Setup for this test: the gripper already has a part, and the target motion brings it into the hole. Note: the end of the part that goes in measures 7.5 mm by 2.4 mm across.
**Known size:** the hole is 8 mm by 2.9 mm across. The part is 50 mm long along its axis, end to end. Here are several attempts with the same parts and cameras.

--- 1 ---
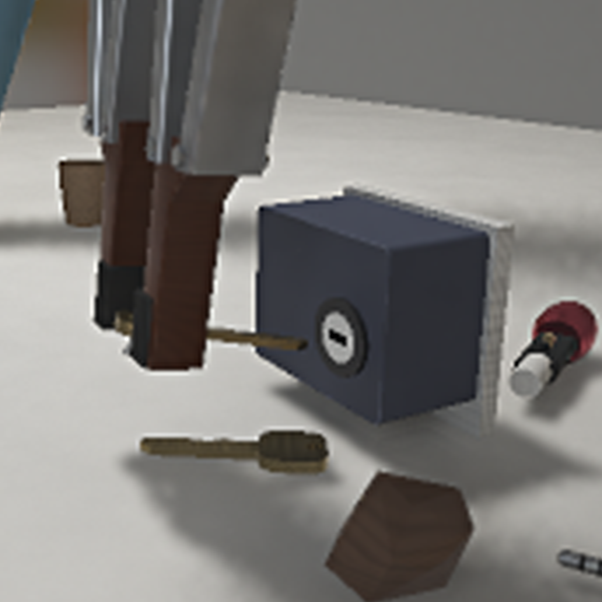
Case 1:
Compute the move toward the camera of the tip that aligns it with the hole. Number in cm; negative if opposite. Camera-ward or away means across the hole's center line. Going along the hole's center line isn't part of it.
-0.31
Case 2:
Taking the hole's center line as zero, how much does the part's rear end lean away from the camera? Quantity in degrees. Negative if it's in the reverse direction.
16
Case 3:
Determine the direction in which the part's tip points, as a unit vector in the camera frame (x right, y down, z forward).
[0.98, 0.12, 0.13]

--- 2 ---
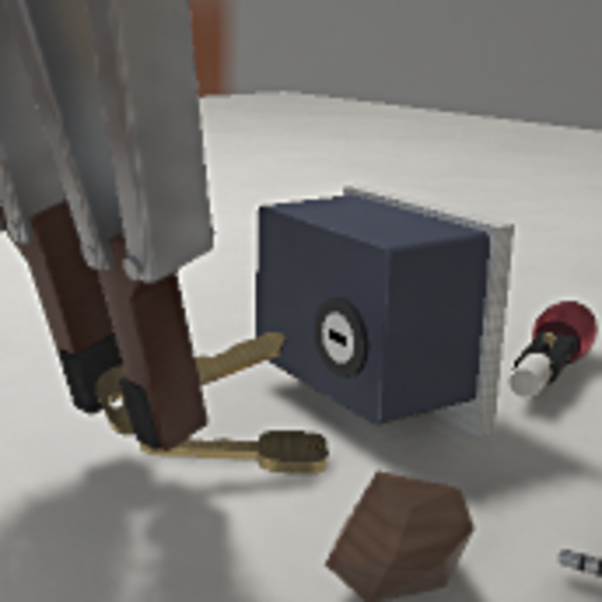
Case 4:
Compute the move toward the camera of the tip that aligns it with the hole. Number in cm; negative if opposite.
-0.21
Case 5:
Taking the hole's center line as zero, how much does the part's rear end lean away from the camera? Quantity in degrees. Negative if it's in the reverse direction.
15
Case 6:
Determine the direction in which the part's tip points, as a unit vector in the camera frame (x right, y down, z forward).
[0.92, -0.34, 0.20]

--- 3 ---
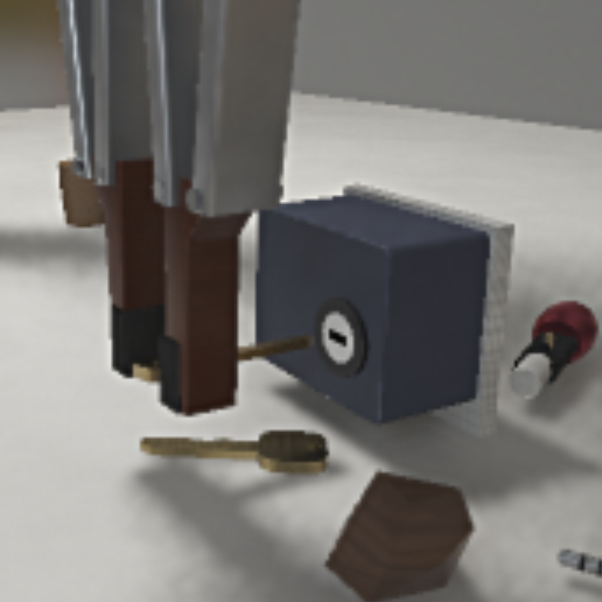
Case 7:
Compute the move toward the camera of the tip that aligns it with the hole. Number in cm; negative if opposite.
0.08
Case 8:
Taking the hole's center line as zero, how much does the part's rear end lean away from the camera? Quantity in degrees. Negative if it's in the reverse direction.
0
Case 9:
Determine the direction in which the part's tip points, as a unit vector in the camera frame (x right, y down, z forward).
[0.89, -0.14, 0.43]

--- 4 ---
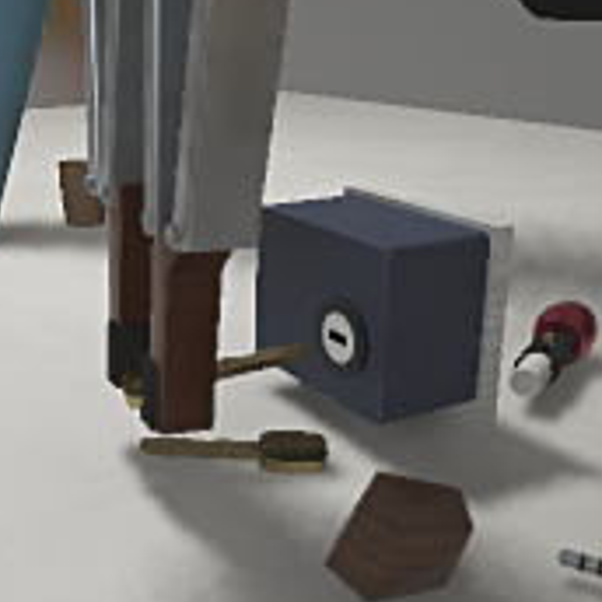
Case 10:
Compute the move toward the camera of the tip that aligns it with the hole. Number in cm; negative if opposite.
-0.09
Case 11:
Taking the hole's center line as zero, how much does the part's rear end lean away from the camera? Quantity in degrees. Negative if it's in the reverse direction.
19
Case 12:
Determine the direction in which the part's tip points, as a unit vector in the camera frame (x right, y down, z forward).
[0.97, -0.22, 0.12]

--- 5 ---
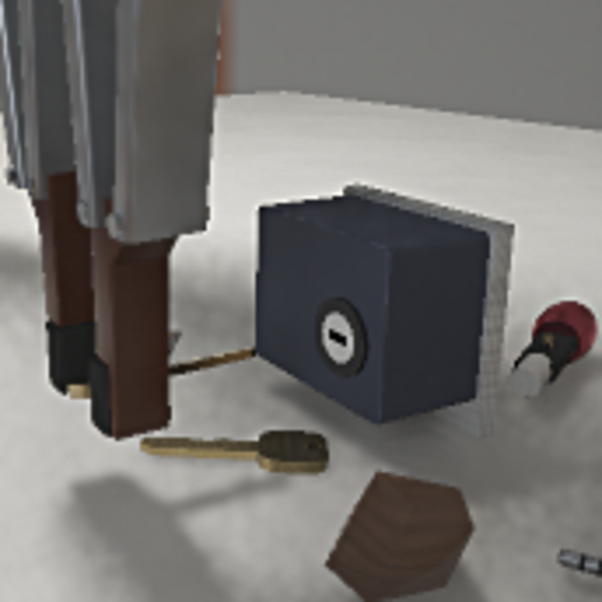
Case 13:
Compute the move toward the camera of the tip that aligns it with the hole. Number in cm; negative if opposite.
0.21
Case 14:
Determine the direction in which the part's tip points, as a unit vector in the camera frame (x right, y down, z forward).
[0.89, -0.16, 0.43]
